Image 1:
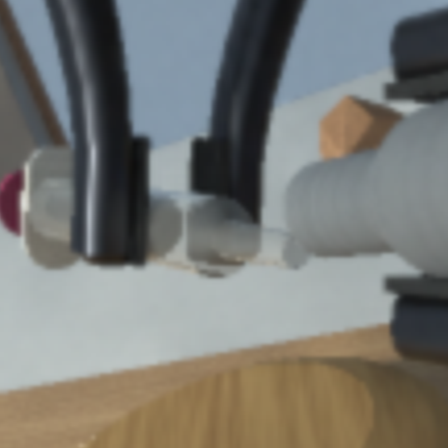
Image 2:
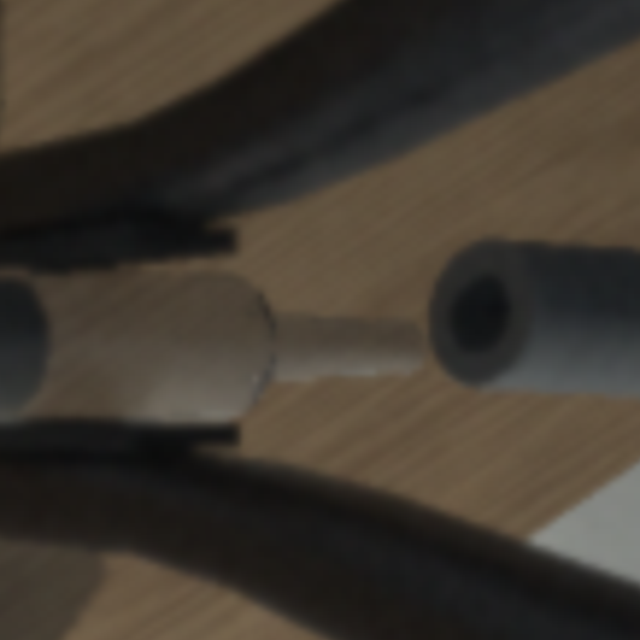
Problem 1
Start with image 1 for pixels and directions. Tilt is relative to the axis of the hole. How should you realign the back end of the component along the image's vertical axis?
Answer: Tilt it down
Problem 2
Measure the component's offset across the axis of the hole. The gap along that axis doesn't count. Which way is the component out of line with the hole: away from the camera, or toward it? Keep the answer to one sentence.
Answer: It is out of line toward the camera.
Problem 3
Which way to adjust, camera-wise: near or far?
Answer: Far.
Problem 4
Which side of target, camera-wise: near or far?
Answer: Near.
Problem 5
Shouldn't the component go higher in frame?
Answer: Yes
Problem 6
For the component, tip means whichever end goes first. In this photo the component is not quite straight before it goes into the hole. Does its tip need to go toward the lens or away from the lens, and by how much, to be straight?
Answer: Toward the lens, 2°
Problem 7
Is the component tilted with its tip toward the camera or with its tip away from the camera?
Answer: It's tilted 2° with its tip away from the camera.
